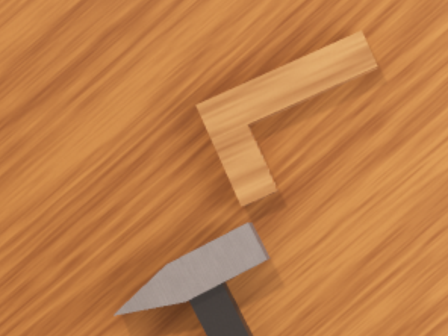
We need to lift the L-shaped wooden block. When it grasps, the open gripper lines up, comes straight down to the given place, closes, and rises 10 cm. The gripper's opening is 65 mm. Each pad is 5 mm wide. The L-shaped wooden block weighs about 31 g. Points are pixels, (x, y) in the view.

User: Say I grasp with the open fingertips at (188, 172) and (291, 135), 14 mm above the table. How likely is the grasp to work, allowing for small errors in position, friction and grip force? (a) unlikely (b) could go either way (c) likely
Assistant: b
